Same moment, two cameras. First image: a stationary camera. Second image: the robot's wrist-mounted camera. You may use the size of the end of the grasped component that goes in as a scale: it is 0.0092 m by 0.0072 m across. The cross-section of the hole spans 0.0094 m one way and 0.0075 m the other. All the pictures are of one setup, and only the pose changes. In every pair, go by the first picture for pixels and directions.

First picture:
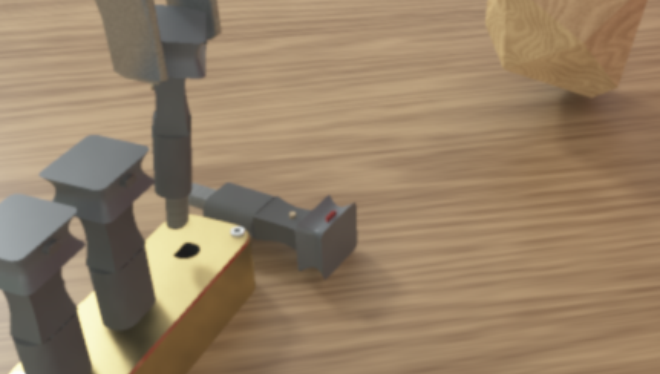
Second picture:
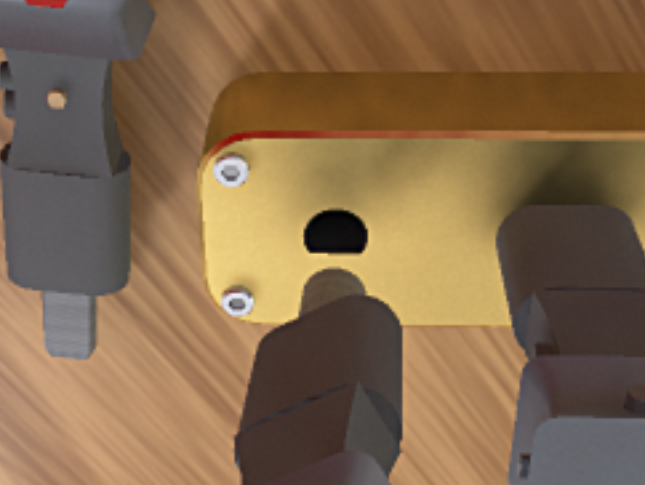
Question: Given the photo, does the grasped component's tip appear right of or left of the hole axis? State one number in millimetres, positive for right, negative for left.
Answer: -2.1
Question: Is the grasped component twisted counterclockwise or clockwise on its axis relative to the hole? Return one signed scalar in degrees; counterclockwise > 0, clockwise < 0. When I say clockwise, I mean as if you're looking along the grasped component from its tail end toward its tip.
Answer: 30
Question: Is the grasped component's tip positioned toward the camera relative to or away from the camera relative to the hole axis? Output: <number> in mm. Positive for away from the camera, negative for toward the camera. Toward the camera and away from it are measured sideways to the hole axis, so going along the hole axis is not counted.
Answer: 1.5
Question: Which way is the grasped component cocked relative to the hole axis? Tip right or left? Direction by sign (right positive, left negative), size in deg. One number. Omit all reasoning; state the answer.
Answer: -7
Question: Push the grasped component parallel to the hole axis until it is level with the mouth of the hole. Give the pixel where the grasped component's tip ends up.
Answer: (179, 249)

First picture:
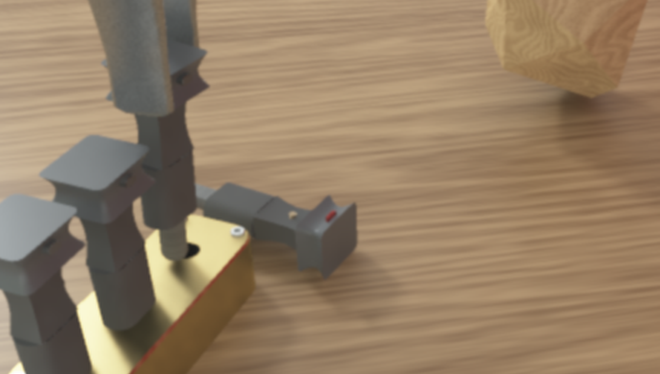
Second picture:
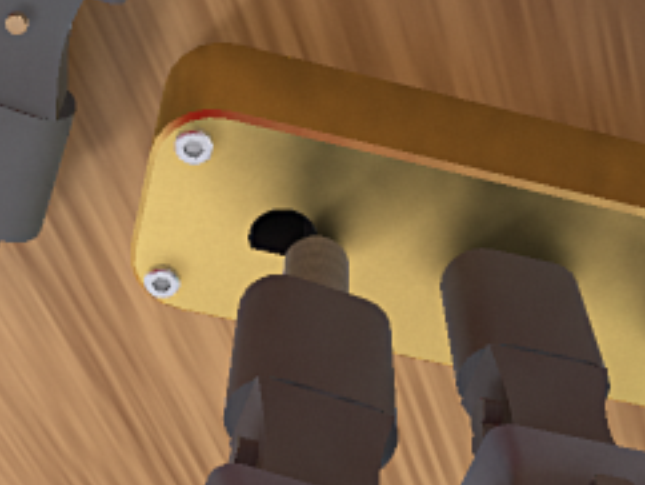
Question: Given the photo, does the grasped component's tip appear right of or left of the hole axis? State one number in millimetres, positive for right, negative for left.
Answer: -4.0
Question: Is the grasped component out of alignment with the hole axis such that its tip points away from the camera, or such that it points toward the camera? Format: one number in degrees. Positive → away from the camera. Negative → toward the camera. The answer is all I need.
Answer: 0
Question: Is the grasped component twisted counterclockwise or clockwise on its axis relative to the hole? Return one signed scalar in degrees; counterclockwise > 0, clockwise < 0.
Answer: -5
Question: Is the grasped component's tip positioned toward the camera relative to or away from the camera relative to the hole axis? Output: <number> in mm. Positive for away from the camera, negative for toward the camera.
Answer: -3.6
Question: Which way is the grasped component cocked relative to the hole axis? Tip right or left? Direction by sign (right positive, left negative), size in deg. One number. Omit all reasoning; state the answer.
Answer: -4
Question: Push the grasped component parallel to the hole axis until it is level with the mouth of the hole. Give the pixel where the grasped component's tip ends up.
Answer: (175, 258)

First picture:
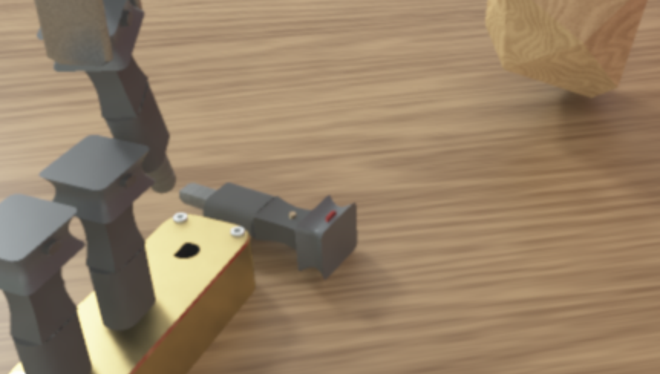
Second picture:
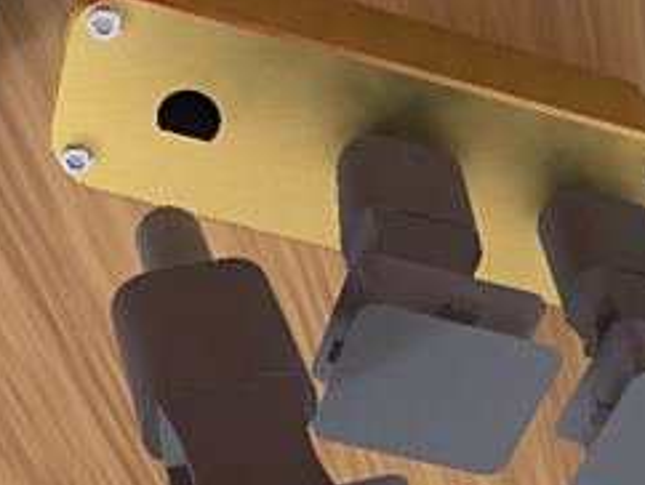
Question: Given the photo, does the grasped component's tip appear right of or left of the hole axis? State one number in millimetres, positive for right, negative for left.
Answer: -3.3
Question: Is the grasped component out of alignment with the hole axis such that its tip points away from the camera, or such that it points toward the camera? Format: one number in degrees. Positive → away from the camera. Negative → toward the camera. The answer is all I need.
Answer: 14
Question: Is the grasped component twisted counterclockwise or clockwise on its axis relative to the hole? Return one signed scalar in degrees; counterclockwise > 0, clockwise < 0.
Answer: 17
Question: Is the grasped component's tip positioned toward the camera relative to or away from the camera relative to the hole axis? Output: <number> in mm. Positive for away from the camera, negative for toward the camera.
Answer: 3.0
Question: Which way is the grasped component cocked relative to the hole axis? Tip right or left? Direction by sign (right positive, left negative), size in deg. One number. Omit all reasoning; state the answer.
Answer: 10
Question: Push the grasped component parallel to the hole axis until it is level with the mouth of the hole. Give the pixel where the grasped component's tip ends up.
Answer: (175, 247)

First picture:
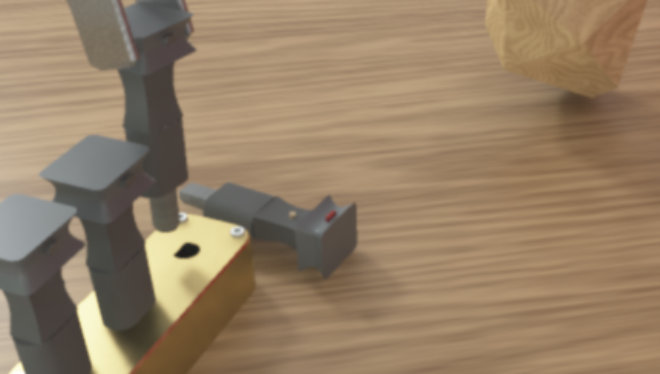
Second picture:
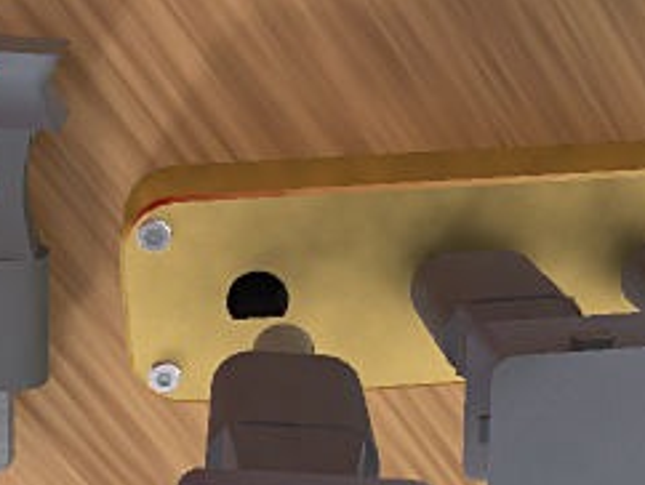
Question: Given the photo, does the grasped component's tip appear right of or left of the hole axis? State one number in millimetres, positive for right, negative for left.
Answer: -4.9
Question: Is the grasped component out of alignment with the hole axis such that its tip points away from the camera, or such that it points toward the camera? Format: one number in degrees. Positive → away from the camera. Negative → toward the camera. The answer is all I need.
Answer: -3
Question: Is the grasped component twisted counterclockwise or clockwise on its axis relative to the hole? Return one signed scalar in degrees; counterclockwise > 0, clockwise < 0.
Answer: -6
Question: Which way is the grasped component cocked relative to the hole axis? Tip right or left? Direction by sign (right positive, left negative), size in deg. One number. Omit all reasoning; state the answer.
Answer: -3
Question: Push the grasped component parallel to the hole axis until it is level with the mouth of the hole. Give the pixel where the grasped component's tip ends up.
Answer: (171, 252)
